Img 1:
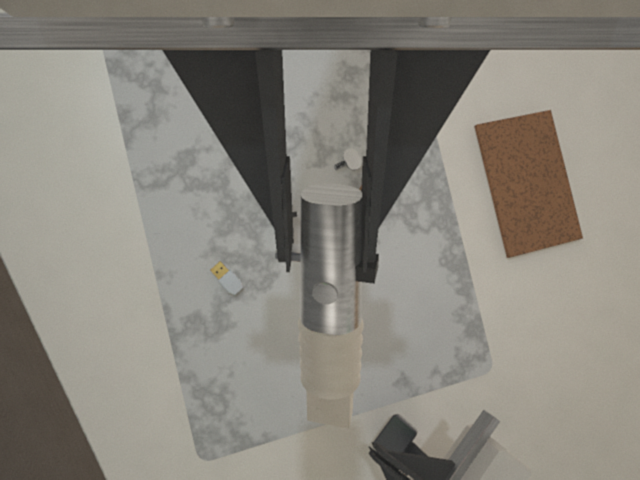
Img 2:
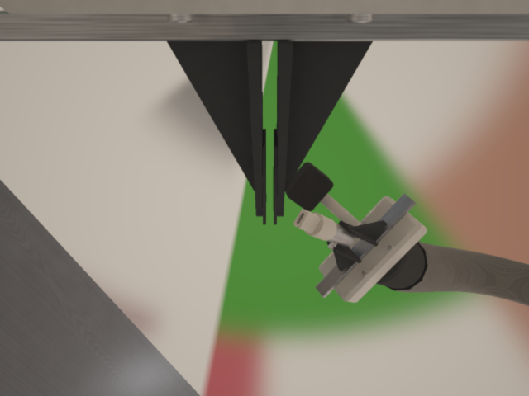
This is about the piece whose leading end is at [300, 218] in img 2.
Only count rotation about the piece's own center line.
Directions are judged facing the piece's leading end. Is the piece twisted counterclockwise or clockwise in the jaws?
Counterclockwise
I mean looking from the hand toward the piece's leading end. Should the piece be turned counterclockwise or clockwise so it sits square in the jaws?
Counterclockwise
